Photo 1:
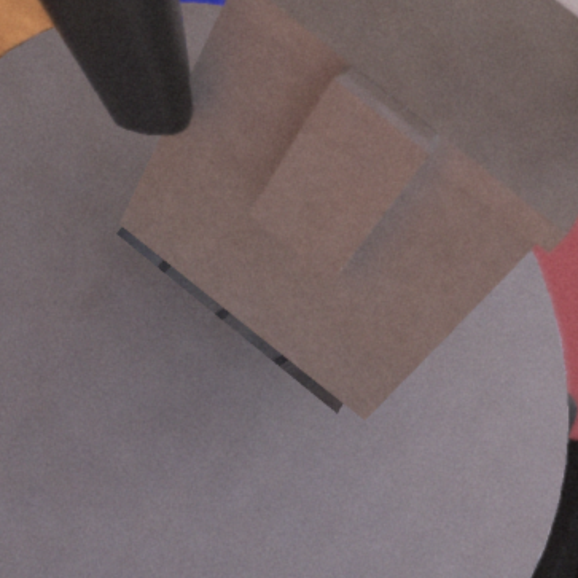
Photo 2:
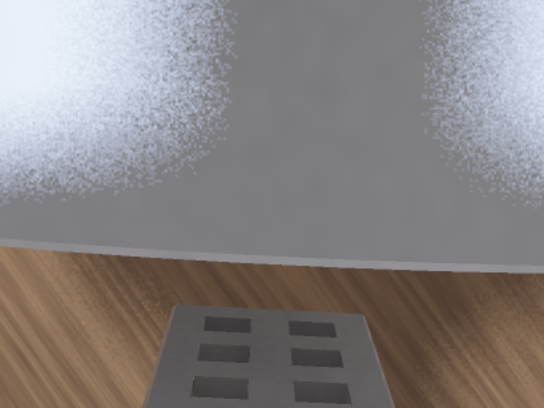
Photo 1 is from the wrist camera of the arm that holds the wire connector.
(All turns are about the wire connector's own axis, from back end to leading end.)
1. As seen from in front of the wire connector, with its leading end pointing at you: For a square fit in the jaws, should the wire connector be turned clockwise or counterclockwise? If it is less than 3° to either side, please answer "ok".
clockwise

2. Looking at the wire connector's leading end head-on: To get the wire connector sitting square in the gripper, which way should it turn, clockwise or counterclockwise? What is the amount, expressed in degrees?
clockwise, 27°

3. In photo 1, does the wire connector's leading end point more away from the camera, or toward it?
away
